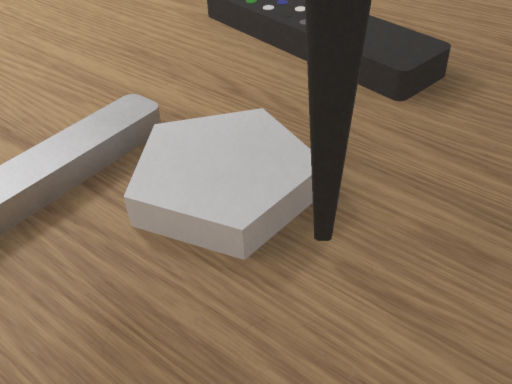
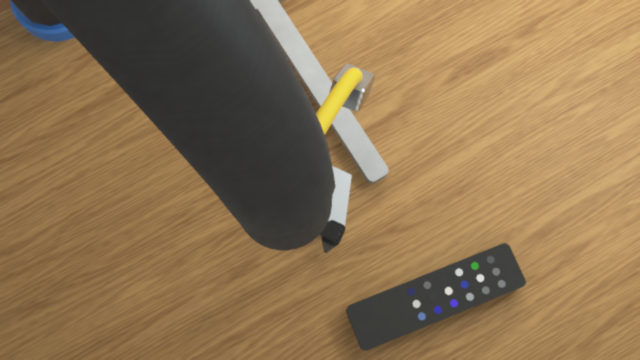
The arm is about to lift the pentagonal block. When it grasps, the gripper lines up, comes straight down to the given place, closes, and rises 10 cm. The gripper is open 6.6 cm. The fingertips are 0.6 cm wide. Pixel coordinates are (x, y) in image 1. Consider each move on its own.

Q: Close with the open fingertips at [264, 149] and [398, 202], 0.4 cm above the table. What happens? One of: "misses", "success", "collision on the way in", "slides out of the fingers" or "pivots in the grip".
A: collision on the way in

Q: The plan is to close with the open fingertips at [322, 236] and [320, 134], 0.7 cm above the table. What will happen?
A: A finger catches its edge, and pushes it aside.

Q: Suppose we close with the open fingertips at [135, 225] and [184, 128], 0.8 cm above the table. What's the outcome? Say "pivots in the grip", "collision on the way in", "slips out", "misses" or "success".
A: success

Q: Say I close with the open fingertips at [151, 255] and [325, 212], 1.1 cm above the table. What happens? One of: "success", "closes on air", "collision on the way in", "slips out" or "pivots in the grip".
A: slips out

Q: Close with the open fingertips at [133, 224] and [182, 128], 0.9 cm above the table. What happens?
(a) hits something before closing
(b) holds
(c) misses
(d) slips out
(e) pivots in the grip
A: b

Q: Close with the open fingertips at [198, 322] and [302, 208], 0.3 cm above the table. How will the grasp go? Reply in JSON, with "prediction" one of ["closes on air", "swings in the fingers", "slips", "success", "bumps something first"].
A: {"prediction": "bumps something first"}
